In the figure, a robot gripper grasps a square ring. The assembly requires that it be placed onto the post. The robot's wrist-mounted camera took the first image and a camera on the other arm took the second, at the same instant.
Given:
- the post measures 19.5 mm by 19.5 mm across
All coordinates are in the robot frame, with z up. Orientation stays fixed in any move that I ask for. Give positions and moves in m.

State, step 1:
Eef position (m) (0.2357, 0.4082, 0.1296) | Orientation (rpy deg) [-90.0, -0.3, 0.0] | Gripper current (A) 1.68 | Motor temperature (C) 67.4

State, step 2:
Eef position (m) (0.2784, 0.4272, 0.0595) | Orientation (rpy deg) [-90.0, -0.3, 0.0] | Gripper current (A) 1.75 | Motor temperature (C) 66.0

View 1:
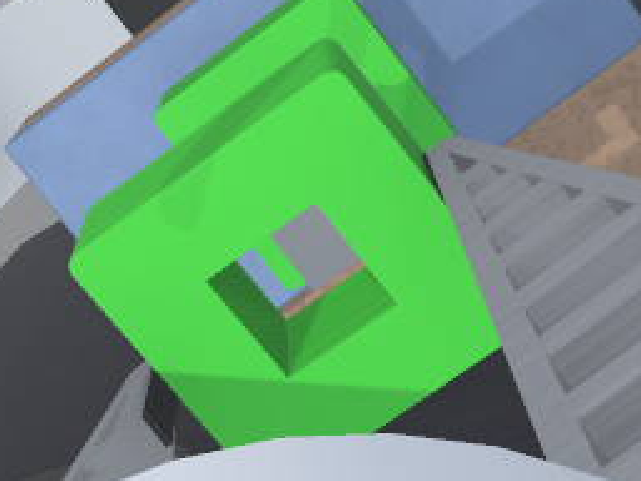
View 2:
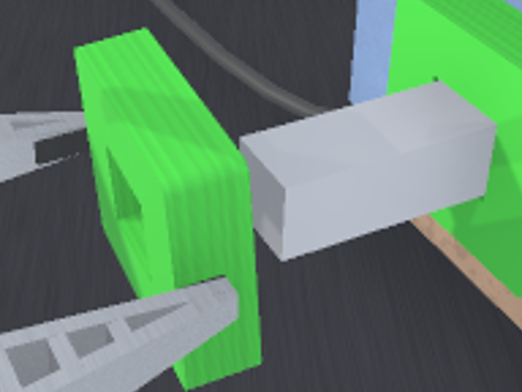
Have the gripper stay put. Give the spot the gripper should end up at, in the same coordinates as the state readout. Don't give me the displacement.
(0.2784, 0.4272, 0.0595)
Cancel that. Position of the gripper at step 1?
(0.2357, 0.4082, 0.1296)
